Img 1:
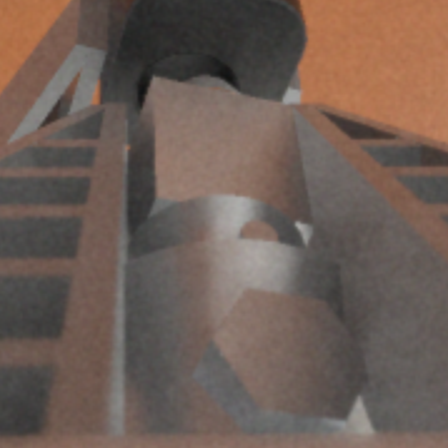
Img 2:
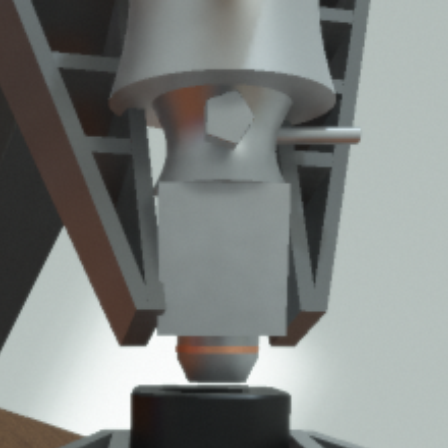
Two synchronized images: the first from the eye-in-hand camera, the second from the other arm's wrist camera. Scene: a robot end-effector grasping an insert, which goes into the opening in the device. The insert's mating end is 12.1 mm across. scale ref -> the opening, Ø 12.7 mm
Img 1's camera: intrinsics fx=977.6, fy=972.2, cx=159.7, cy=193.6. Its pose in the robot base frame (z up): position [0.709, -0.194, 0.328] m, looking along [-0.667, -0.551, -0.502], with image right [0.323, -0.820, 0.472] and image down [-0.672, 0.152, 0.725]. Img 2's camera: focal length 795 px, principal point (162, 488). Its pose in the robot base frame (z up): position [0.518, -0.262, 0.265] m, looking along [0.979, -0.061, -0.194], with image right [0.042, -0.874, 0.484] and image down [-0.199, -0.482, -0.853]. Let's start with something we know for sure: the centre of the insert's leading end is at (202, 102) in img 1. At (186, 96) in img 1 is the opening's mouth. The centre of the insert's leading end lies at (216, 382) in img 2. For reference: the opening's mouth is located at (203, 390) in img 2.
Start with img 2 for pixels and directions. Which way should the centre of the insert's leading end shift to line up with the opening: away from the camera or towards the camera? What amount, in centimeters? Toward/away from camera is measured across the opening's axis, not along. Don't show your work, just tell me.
0.1 cm towards
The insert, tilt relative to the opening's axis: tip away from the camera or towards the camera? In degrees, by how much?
1 deg away
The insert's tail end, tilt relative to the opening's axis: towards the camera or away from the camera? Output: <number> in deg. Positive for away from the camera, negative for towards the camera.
-1
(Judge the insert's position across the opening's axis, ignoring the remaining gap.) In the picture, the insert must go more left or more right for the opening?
More left
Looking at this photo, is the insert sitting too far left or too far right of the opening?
It's sitting too far right.
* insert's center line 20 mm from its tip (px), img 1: (212, 215)
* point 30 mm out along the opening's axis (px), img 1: (200, 272)
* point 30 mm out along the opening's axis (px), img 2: (207, 174)
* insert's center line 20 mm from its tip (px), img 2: (219, 240)
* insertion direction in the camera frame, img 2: [-0.01, 0.98, 0.18]
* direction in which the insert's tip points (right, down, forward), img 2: [0.00, 0.98, 0.19]
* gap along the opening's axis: 0.1 cm
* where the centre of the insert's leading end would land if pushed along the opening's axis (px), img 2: (216, 390)
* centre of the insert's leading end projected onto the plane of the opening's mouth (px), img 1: (202, 96)
